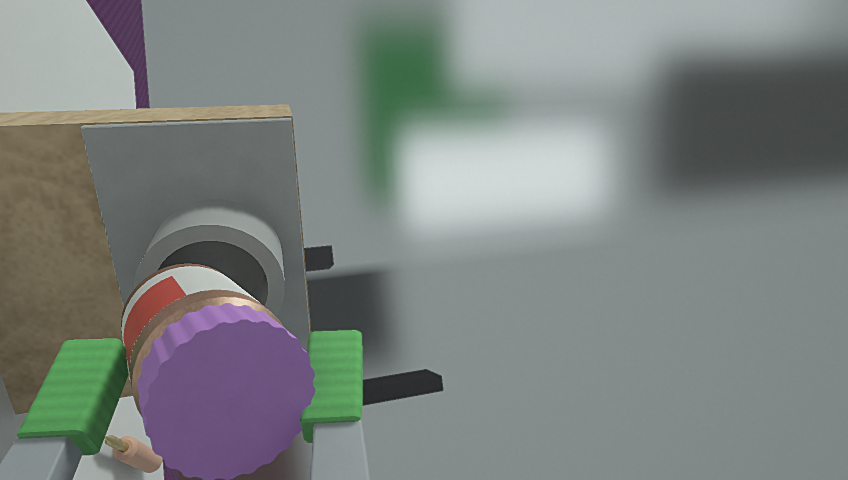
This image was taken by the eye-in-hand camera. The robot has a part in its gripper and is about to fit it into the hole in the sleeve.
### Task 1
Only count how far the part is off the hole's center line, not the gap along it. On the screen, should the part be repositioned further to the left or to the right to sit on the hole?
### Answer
It should be repositioned further to the right.
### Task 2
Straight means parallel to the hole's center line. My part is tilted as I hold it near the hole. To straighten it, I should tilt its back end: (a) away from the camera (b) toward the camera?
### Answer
a
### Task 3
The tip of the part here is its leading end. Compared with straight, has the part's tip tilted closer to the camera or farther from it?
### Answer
Farther from the camera.
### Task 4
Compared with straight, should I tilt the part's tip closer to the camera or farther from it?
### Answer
Closer to the camera.
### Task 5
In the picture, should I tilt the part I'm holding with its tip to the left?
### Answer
No
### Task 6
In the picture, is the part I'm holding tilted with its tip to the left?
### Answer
Yes
